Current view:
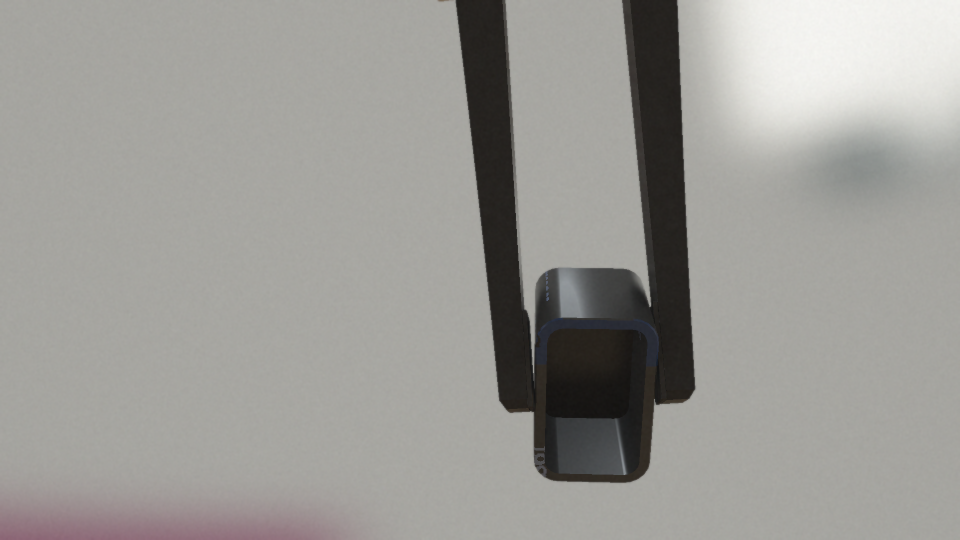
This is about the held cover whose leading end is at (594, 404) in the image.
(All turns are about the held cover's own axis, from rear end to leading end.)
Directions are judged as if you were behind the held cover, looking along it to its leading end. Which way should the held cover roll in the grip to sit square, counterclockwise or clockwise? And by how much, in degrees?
clockwise, 5°
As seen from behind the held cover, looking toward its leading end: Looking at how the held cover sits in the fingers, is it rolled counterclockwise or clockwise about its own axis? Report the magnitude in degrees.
counterclockwise, 5°
